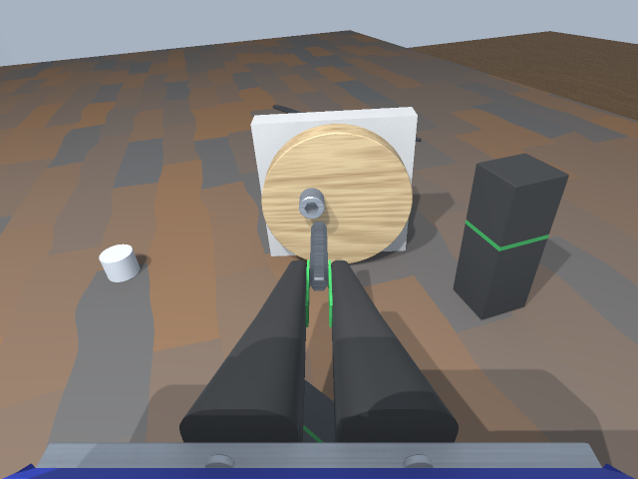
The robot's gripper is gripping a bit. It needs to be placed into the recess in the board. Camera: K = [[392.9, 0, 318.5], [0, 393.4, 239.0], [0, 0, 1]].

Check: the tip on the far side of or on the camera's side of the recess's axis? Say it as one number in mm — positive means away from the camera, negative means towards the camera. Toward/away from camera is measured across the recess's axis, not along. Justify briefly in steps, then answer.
Tip at [319, 226], recess at [311, 208]
Gap along the axis ≈ 19.5 mm
Pushed straight in, it lands at [319, 201]
Its miss has a component of 6.7 px towards the camera
Scale that way ≈ 2.03 px/mm
Offset = 6.7 / 2.03 = 3.3 mm
So: -3.3
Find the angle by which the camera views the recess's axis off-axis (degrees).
30 degrees
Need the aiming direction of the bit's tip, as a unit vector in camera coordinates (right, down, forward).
[0.00, -0.57, 0.82]
